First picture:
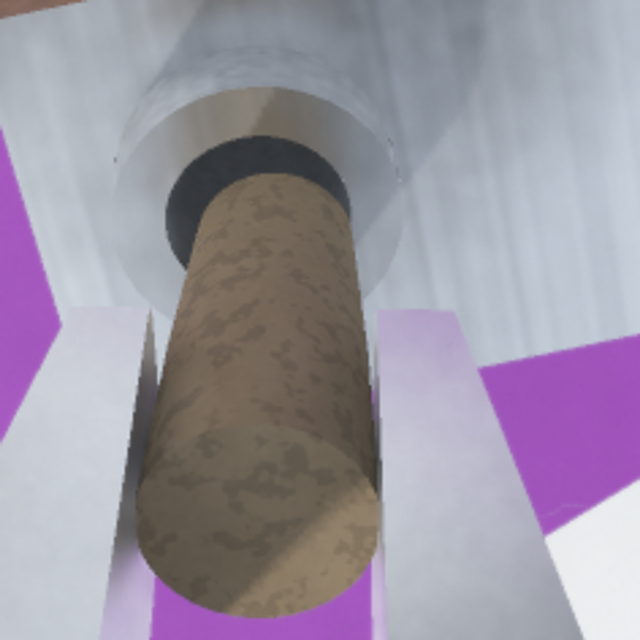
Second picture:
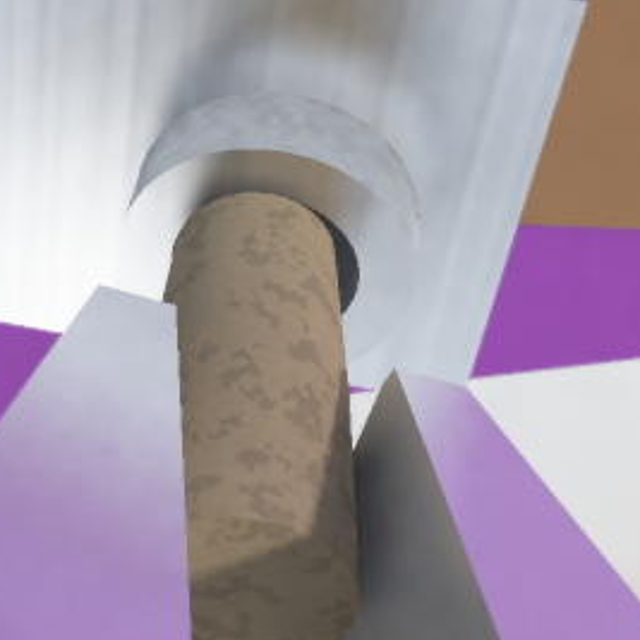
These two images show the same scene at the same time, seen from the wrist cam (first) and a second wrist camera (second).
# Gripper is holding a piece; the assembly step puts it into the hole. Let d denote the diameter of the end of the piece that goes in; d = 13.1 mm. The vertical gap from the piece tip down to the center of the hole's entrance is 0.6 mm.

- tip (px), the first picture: (275, 240)
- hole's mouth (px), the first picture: (258, 219)
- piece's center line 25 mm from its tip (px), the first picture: (260, 473)
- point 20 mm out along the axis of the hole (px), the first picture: (270, 384)
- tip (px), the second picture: (254, 255)
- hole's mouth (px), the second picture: (264, 270)
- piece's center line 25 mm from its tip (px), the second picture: (235, 538)
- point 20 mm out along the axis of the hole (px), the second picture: (224, 482)
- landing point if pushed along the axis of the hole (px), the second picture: (255, 250)
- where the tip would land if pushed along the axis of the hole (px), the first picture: (274, 236)
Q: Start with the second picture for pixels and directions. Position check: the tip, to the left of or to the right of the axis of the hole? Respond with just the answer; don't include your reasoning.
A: left
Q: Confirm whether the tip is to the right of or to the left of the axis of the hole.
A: left
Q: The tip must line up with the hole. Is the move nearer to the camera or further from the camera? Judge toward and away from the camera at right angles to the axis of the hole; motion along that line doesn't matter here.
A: further
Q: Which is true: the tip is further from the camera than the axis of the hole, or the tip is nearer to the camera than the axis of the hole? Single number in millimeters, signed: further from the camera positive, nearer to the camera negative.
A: -1.7
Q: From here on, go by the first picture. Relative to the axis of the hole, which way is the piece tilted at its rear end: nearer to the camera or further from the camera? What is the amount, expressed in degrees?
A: further, 1.4 deg
